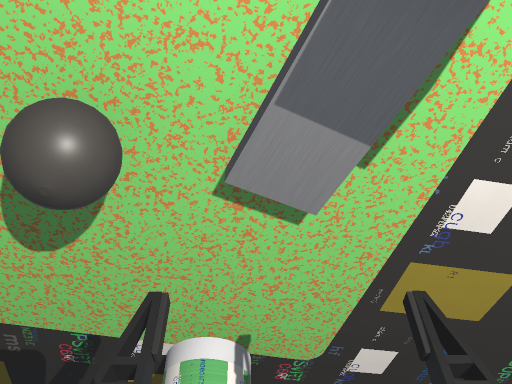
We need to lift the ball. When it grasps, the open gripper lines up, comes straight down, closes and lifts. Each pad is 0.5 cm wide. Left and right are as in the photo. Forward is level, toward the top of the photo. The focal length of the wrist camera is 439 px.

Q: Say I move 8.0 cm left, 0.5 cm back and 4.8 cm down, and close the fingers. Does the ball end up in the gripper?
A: No.

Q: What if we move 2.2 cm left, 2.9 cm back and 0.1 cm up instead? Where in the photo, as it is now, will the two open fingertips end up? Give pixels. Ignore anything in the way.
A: [116, 350] and [322, 349]

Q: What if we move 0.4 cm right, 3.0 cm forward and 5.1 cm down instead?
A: [191, 119] and [396, 119]

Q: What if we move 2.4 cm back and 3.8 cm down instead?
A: [190, 252] and [366, 252]

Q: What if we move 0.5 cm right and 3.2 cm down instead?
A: [195, 222] and [394, 222]

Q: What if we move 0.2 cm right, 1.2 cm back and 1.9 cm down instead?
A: [188, 273] and [389, 272]

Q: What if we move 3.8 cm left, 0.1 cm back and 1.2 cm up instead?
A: [28, 336] and [280, 335]

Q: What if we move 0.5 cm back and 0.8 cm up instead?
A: [168, 329] and [406, 328]

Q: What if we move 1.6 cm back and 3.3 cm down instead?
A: [187, 250] and [372, 250]
